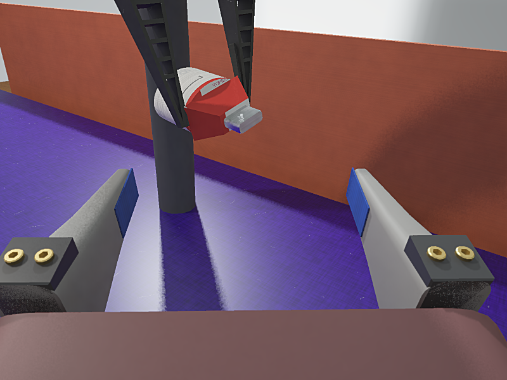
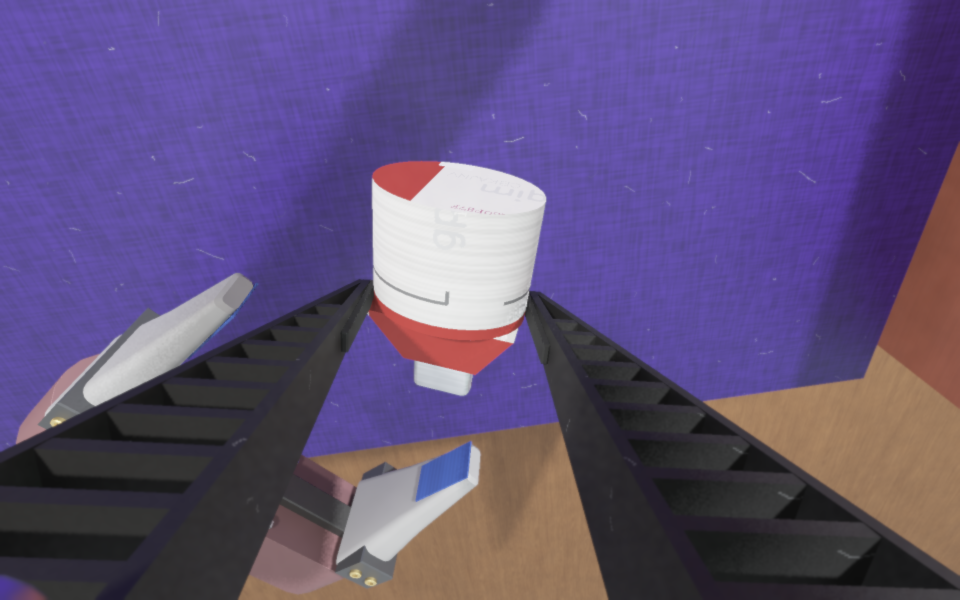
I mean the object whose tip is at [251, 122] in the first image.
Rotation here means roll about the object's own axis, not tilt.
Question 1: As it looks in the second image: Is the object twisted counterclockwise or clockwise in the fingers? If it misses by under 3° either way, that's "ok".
Clockwise
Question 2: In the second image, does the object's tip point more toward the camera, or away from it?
Away
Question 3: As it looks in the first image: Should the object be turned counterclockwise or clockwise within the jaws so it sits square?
Clockwise
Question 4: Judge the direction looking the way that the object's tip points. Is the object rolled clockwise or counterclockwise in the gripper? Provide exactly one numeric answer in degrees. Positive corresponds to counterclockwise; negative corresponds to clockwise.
-14
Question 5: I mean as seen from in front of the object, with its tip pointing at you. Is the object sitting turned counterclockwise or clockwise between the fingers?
Counterclockwise
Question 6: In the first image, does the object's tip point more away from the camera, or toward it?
Toward
